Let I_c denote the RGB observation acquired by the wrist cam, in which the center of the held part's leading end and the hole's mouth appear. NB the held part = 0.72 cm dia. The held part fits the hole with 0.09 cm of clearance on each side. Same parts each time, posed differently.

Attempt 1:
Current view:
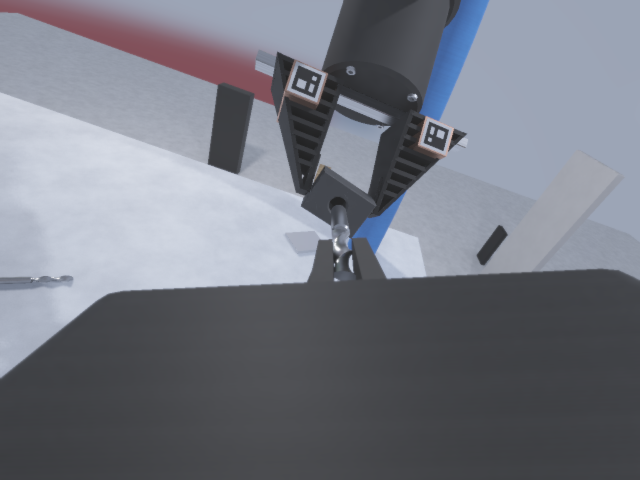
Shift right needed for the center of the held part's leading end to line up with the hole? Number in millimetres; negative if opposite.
0.0

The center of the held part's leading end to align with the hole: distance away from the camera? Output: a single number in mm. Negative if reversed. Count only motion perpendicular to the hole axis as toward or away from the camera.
0.0

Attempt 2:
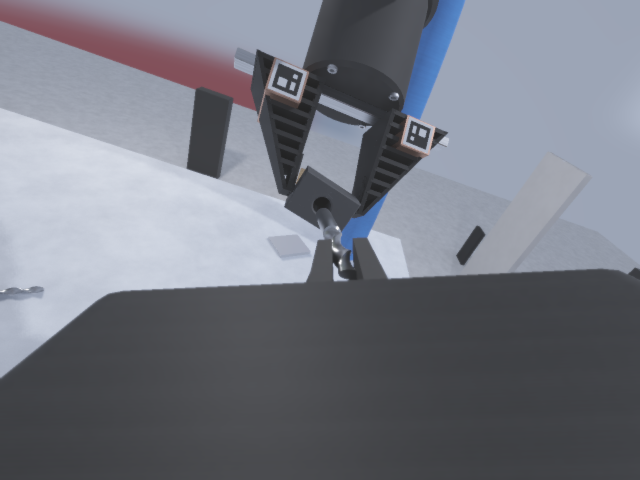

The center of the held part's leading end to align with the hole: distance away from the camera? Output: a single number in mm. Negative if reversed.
-2.3

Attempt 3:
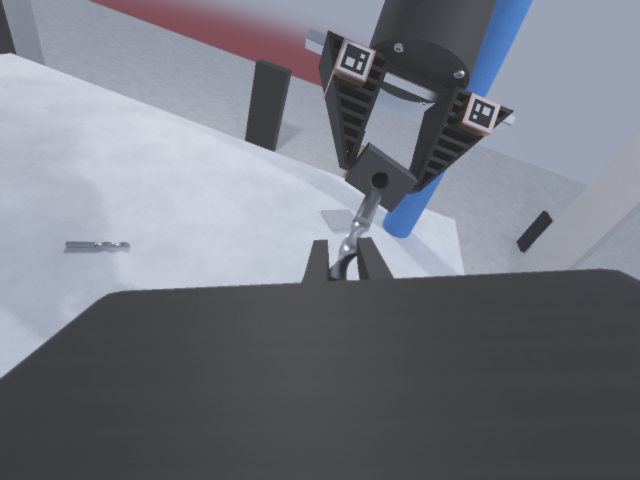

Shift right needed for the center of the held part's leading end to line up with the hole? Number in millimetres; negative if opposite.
4.0

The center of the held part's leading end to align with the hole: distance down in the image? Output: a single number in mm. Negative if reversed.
-0.7

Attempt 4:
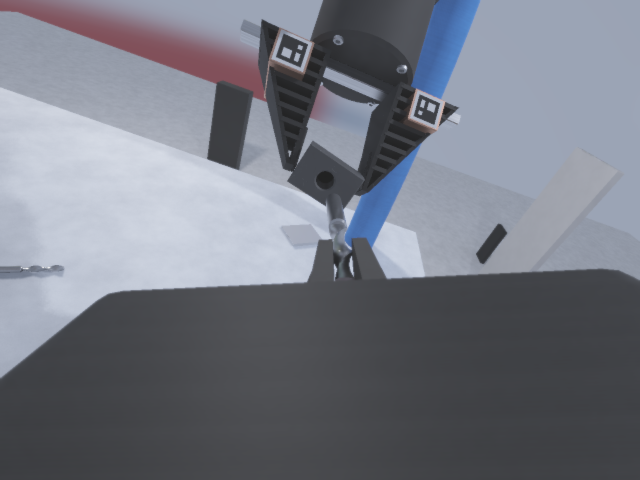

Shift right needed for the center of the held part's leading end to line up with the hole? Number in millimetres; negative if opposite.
-3.9

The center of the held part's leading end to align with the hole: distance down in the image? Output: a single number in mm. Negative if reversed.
-7.3
